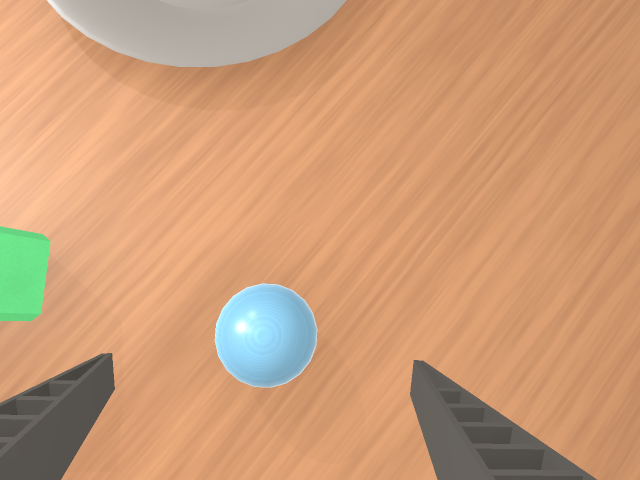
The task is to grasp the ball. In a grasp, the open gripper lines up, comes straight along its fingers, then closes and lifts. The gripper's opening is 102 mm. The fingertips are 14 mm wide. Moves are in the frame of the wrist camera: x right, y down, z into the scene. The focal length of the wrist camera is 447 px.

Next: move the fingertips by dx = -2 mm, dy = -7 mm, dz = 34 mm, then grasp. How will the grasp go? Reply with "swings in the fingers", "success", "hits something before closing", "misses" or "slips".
success

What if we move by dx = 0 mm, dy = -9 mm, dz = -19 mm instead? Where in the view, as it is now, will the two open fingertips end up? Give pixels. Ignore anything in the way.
[83, 360] and [424, 367]

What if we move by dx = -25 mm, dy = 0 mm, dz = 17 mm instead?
[66, 357] and [337, 363]

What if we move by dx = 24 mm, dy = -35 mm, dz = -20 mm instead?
[164, 272] and [505, 283]

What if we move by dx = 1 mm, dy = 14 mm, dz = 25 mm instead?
[144, 387] and [400, 392]

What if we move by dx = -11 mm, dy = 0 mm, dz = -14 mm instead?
[54, 384] and [384, 391]

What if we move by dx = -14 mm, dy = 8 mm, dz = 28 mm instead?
[111, 371] and [363, 376]

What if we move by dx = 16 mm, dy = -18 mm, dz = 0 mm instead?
[160, 317] and [457, 324]

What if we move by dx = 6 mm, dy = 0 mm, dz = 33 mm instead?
[163, 348] and [409, 353]
